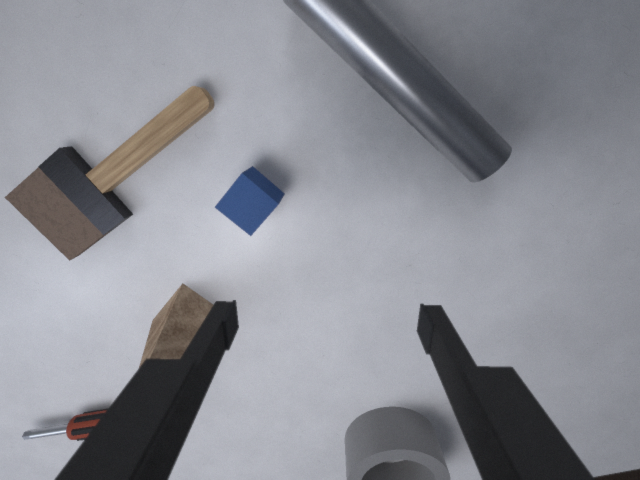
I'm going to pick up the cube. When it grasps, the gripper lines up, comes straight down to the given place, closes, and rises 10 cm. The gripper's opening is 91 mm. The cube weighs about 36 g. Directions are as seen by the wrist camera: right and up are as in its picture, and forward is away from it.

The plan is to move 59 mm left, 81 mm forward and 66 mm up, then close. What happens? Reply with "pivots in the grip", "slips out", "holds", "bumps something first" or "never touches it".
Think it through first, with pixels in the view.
Open fingertips: (188, 202) and (307, 203)
Their height above the table: 26 mm
Way in: clear.
The fingers overlap it by 8 mm from their tips.
Width at the pads: 47 mm
Once gripped, the pads press on it head-on.
Weight: about 36 g
Center of mass: (251, 200), 0 mm horizontally from the middle of where it's gripped
The pads can hold that.
Answer: holds
